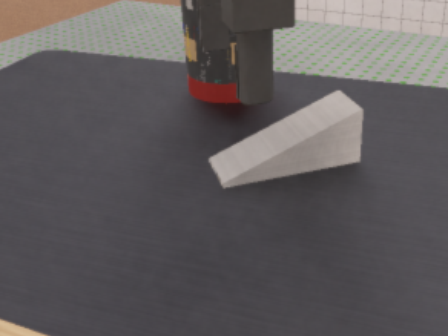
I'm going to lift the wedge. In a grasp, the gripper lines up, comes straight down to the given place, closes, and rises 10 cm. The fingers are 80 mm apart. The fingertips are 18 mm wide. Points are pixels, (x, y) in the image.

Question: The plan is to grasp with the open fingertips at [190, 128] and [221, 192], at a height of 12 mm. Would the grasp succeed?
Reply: No
